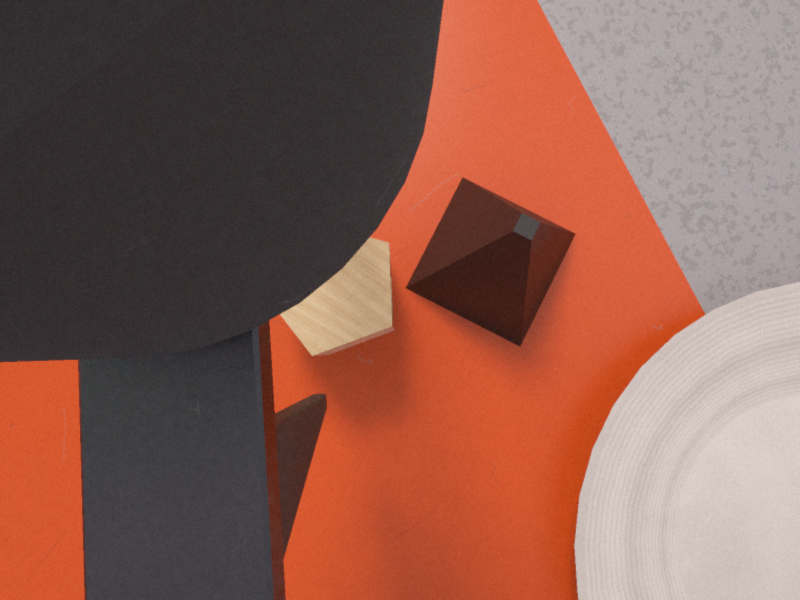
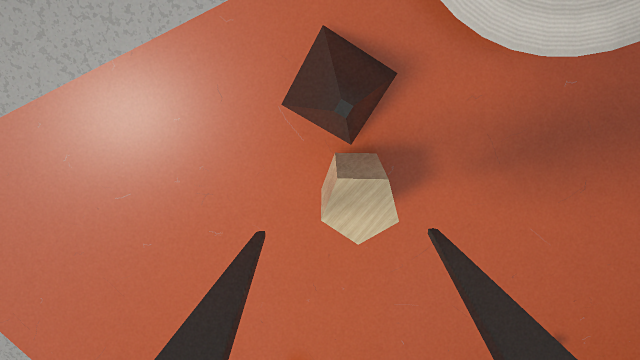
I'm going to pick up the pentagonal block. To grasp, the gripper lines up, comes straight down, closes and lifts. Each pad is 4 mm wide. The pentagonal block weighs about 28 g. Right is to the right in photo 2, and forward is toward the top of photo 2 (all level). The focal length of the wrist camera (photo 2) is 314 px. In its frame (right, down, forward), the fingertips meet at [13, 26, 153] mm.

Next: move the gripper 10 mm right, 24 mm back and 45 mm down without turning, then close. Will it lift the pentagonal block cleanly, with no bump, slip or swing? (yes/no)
no

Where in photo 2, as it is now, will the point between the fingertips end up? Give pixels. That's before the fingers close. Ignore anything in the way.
[356, 225]

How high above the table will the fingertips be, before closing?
11 mm

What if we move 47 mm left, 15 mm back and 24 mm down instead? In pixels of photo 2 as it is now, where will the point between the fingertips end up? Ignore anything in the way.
[262, 230]

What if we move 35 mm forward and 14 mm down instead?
[346, 155]

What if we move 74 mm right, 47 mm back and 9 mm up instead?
[486, 319]

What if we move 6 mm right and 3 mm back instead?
[358, 237]
